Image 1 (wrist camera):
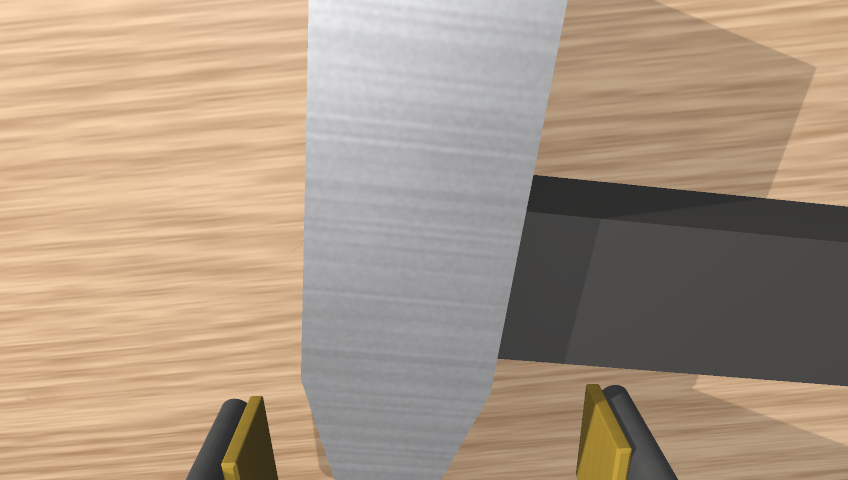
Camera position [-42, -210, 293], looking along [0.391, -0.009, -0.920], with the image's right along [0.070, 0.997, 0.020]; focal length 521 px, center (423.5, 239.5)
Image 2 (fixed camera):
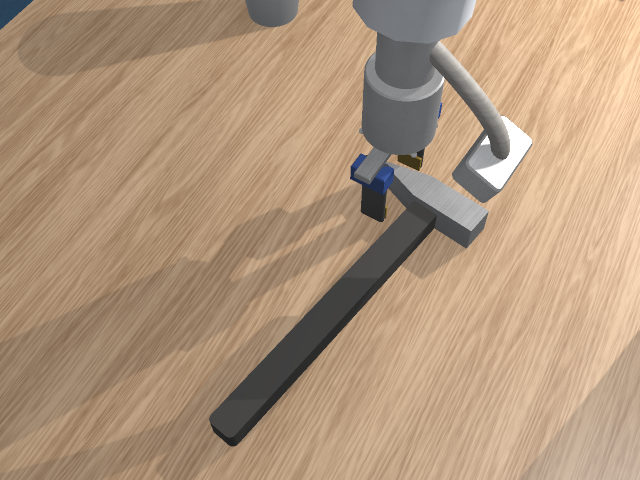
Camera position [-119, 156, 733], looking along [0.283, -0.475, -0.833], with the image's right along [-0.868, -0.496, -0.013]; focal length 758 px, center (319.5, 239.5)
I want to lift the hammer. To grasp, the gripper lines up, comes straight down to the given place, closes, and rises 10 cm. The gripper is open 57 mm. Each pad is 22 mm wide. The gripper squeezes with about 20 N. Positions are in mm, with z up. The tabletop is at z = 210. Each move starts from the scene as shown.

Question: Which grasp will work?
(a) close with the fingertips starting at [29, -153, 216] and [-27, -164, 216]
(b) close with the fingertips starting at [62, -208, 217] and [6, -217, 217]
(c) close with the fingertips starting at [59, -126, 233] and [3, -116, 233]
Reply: (a)

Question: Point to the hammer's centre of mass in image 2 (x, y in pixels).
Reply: [423, 218]
